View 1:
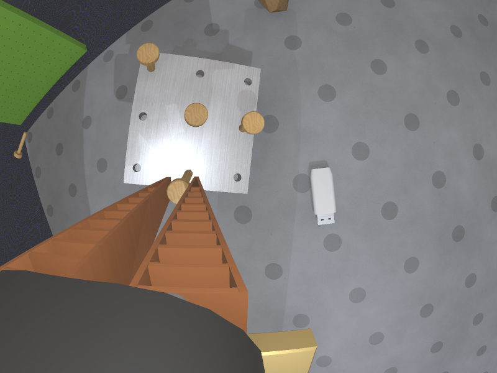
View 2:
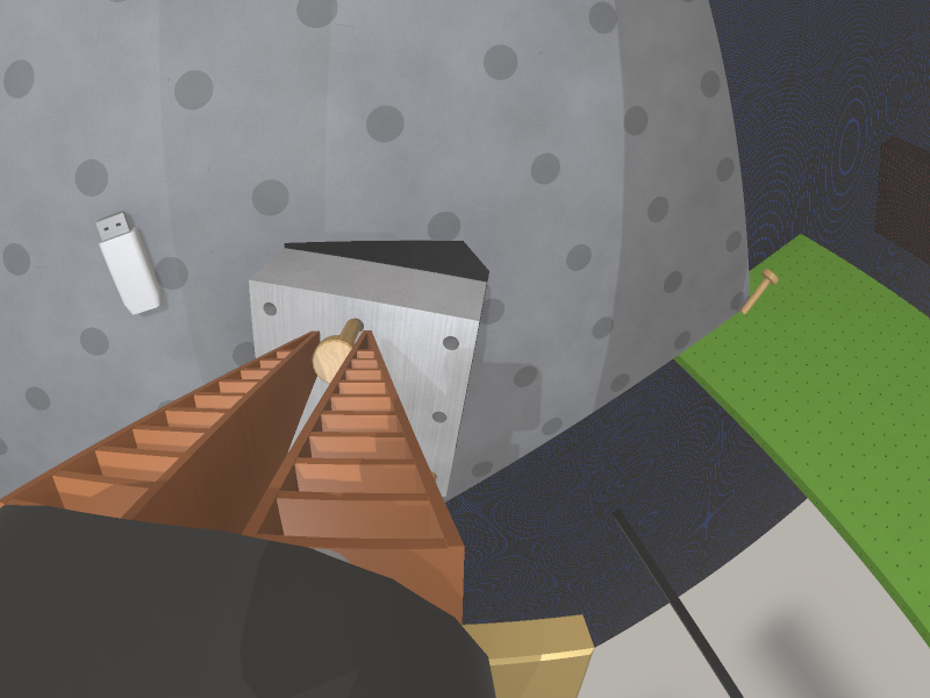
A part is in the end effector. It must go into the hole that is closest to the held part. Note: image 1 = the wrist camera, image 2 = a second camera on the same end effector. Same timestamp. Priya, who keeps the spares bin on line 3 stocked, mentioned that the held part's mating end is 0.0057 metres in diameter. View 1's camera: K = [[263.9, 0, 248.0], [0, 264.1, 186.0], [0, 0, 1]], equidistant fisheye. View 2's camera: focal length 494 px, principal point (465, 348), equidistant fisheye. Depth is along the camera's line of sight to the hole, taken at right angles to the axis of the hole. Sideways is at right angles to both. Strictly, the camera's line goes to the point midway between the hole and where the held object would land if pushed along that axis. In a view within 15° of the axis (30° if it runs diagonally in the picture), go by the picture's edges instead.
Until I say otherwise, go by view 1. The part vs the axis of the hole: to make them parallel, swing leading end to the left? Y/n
yes
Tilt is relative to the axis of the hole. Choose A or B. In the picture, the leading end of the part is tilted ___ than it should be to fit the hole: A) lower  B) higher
B
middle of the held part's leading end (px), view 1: (188, 173)
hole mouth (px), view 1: (187, 172)
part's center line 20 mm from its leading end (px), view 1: (184, 182)
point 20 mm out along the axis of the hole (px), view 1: (188, 173)
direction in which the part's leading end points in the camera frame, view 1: [-0.08, -0.32, 0.94]
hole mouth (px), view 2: (356, 325)
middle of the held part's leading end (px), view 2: (353, 326)
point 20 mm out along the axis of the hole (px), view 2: (338, 354)
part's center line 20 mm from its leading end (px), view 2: (344, 343)
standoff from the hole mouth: 1.9 mm
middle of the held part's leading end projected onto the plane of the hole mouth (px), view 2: (354, 323)
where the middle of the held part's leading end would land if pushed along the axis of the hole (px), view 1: (188, 173)
